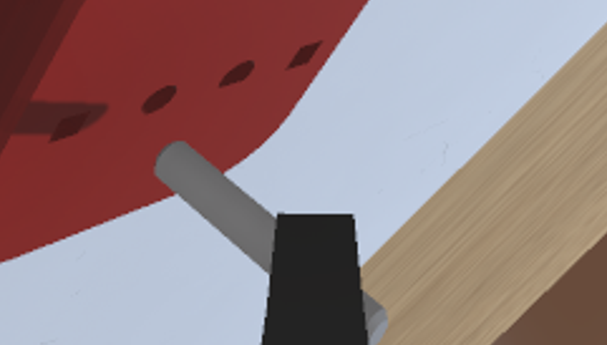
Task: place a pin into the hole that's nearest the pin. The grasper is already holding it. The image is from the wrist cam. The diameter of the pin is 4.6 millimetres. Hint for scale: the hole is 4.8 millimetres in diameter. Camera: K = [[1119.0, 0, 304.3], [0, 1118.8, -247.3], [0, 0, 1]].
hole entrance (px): [159, 99]
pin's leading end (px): [166, 155]
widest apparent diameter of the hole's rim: 43 px
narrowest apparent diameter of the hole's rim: 16 px
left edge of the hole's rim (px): [141, 112]
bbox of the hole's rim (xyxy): [141, 85, 176, 114]
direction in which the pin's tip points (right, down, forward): [-0.74, -0.37, 0.56]
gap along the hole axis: 6.8 mm
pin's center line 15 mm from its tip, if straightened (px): [243, 273]
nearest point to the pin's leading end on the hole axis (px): [191, 147]
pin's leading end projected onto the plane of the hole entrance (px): [134, 106]
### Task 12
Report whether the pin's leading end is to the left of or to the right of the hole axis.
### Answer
left
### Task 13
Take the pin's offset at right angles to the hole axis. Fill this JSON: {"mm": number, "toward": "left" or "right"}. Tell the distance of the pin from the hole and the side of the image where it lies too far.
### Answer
{"mm": 2.7, "toward": "left"}
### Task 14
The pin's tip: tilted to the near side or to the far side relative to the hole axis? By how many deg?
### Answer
9° to the far side
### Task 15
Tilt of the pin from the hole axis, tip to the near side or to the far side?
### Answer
far side
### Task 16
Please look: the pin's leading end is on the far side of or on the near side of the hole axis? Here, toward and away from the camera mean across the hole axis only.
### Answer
near side
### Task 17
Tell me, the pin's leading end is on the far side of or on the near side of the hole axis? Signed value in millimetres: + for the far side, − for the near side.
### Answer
-2.6
